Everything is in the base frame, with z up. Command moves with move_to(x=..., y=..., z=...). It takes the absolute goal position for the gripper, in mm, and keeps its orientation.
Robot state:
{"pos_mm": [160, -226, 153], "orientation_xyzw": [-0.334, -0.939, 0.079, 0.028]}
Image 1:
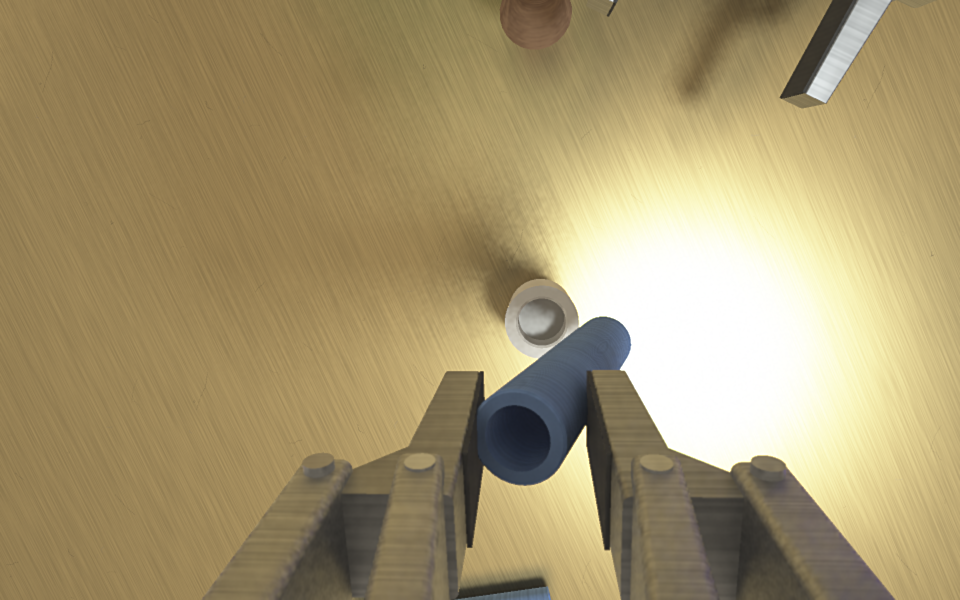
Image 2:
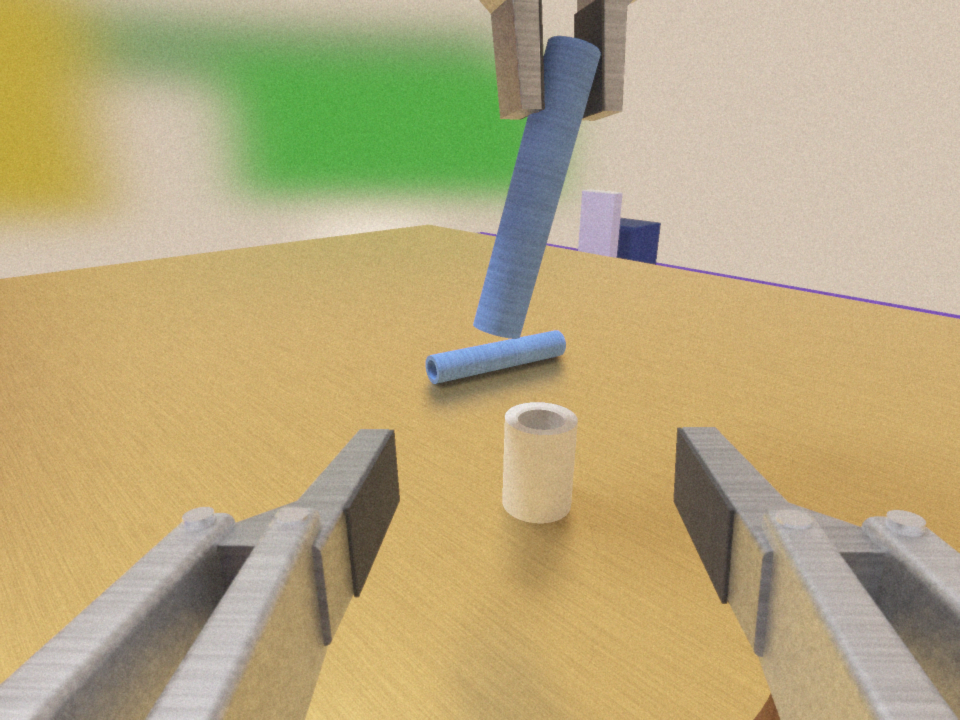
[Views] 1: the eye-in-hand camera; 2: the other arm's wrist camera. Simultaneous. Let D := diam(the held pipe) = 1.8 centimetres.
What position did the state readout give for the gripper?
[160, -226, 153]
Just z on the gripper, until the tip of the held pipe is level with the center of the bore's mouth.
move_to(x=160, y=-226, z=115)
